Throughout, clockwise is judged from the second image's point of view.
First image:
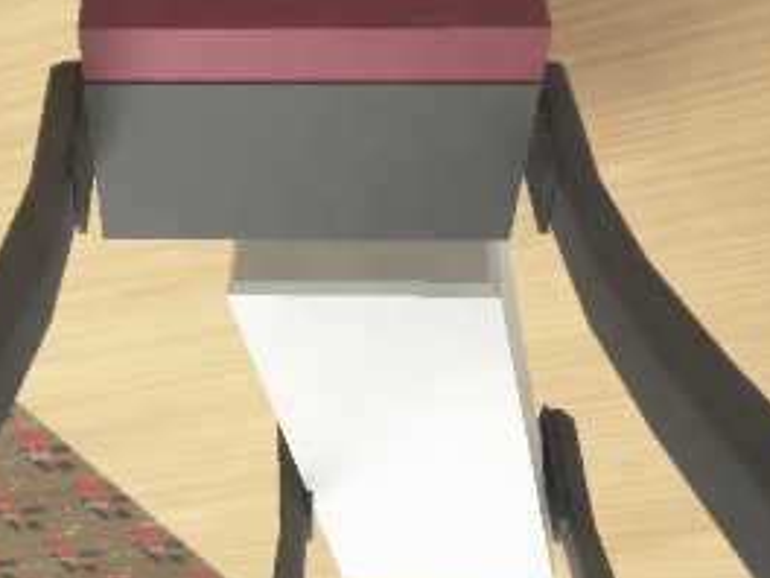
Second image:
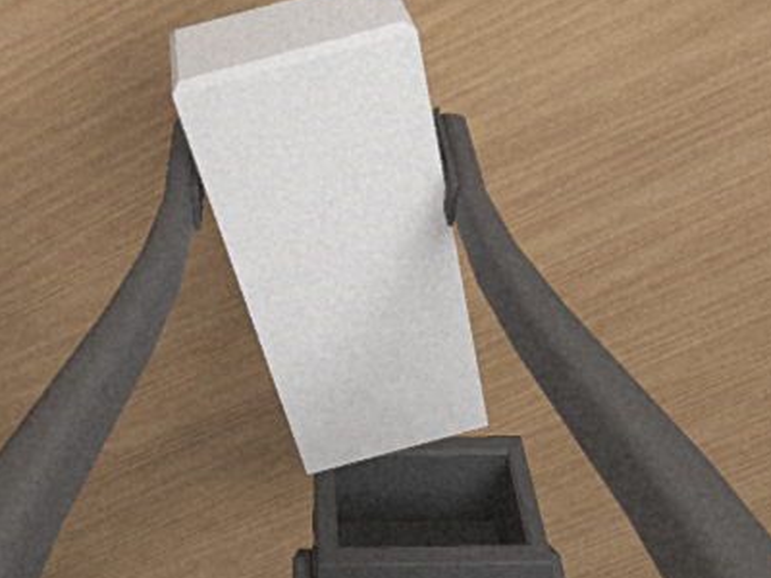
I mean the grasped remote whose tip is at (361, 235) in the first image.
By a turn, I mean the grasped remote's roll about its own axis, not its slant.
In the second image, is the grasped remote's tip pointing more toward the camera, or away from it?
away
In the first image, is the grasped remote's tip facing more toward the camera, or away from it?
toward
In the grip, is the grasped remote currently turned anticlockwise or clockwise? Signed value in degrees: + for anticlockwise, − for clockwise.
+7
